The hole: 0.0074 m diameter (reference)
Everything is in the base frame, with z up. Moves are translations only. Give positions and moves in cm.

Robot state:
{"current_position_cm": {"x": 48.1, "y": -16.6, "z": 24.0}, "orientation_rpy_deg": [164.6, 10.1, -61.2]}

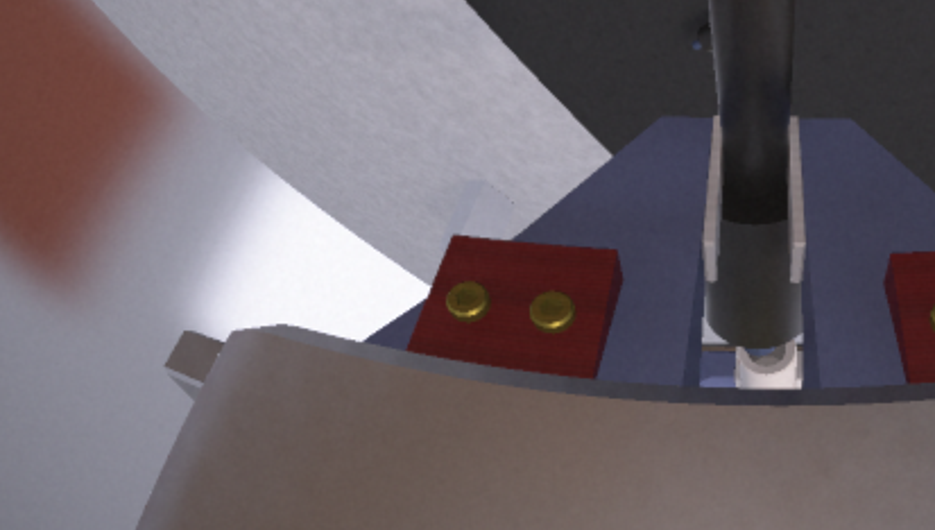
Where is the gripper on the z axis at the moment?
24.0
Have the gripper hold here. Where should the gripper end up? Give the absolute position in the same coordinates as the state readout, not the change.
{"x": 48.1, "y": -16.6, "z": 24.0}
